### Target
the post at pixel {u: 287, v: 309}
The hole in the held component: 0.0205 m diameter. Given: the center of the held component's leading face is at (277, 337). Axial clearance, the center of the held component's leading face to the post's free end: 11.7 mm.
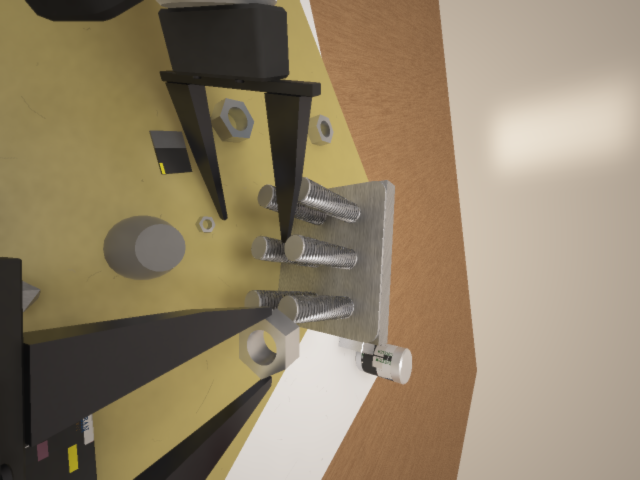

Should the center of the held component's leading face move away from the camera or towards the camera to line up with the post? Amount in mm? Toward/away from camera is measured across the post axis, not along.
Away, 1.0 mm
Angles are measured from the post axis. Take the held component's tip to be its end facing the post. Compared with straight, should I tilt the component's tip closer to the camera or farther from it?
Closer to the camera.
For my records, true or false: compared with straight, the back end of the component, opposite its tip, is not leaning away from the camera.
True
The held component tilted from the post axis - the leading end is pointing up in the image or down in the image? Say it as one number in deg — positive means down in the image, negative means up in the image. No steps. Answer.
-14
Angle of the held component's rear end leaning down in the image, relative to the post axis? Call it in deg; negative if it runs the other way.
14
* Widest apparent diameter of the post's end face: 27 px
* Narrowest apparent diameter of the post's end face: 19 px
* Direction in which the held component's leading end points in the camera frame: [0.40, -0.02, 0.92]
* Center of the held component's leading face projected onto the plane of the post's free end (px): (289, 335)
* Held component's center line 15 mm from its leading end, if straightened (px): (258, 340)
